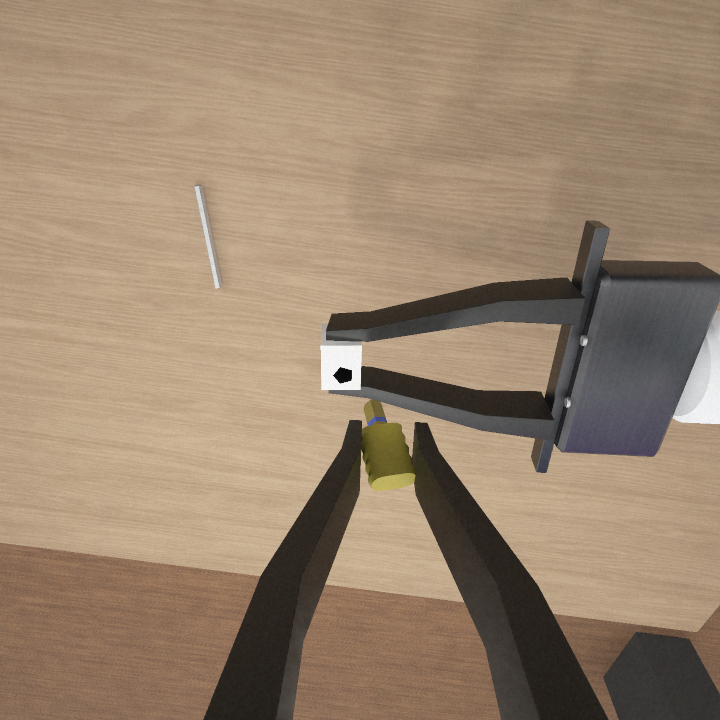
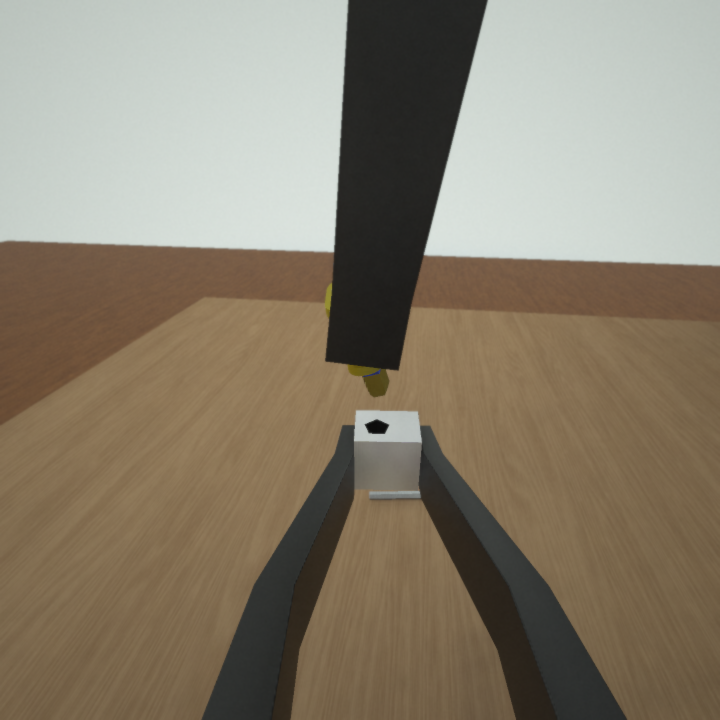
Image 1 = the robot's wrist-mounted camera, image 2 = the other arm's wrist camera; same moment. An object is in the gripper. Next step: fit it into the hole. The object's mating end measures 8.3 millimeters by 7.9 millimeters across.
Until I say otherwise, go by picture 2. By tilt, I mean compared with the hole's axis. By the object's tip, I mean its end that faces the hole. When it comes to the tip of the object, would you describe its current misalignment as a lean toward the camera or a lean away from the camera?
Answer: Away
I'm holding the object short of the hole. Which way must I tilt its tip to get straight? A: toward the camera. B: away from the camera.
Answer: A
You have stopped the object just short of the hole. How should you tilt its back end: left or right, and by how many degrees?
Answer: Right, 15.6°
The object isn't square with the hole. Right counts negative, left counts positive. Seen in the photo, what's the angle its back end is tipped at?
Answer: 15.6°
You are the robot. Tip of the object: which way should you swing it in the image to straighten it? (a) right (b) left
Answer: b
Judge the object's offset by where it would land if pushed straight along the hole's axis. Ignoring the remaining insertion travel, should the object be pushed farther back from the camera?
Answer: Yes.
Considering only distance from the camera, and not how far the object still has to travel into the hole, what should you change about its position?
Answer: Move it farther from the camera
